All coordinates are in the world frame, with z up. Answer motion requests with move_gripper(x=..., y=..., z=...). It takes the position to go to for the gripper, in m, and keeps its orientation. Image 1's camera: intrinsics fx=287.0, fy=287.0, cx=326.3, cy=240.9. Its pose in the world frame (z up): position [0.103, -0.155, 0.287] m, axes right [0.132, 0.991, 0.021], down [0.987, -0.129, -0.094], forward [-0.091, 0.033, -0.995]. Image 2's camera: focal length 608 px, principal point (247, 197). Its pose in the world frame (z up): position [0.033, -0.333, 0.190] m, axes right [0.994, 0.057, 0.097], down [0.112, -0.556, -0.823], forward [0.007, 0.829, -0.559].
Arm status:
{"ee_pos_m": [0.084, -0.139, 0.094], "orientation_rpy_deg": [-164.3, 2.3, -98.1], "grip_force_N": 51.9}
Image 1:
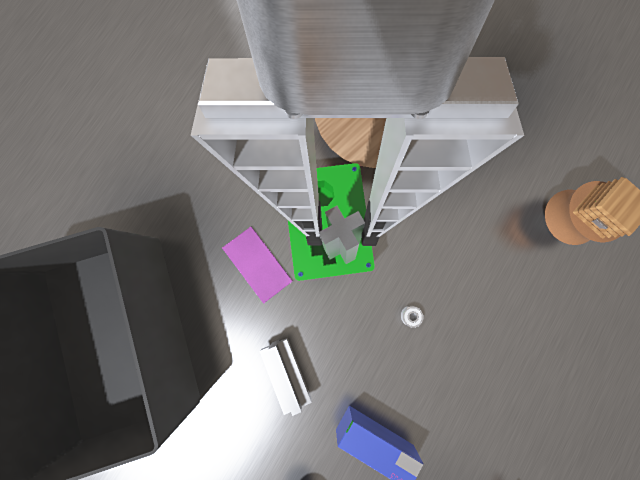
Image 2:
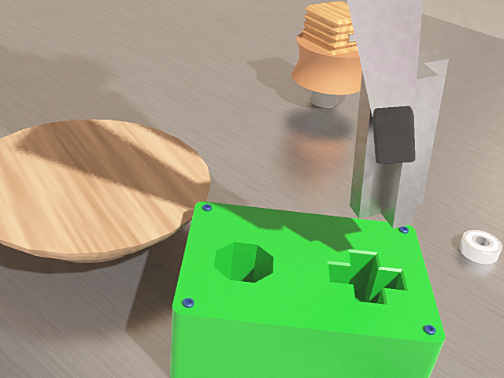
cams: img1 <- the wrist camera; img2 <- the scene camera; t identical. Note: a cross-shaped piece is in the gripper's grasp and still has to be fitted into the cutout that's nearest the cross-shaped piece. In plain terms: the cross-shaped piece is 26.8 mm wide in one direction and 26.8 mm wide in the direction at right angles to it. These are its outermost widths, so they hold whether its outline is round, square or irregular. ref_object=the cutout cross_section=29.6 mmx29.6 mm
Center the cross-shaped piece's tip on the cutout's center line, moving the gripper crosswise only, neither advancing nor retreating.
move_gripper(x=0.081, y=-0.149, z=0.094)
